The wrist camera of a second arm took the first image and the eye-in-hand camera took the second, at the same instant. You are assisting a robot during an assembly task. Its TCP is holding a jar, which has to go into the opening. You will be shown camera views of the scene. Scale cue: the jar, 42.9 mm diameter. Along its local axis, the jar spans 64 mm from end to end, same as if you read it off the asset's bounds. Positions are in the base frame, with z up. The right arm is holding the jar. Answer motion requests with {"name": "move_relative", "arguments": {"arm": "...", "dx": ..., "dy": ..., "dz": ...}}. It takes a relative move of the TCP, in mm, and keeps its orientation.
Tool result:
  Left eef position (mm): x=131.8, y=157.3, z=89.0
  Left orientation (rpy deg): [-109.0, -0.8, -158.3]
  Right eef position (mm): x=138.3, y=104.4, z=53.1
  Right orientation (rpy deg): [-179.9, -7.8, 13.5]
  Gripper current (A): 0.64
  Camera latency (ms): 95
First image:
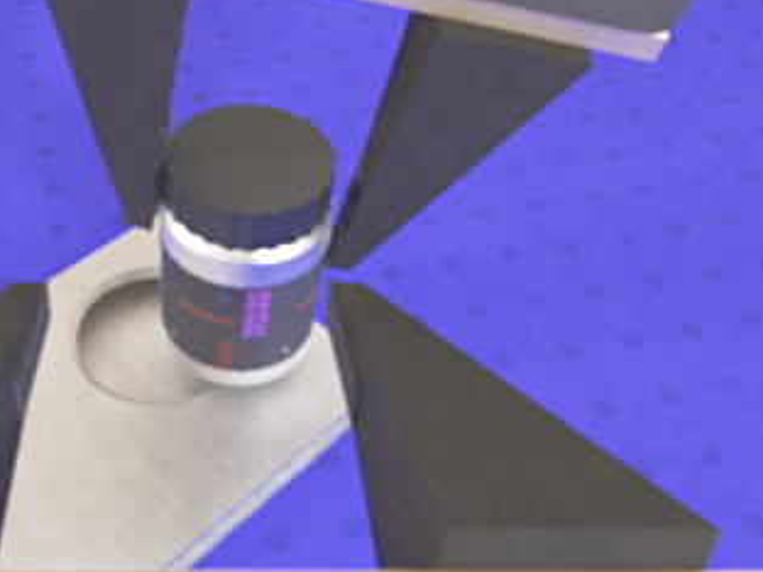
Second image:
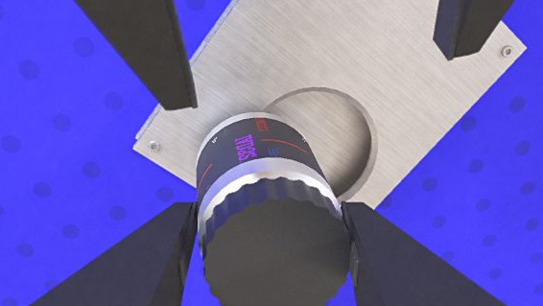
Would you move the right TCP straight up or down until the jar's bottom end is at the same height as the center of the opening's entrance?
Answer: {"name": "move_relative", "arguments": {"arm": "right", "dx": 0.0, "dy": 0.0, "dz": -3.8}}
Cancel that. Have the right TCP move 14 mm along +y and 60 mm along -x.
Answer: {"name": "move_relative", "arguments": {"arm": "right", "dx": -60.0, "dy": 14.0, "dz": 0.0}}
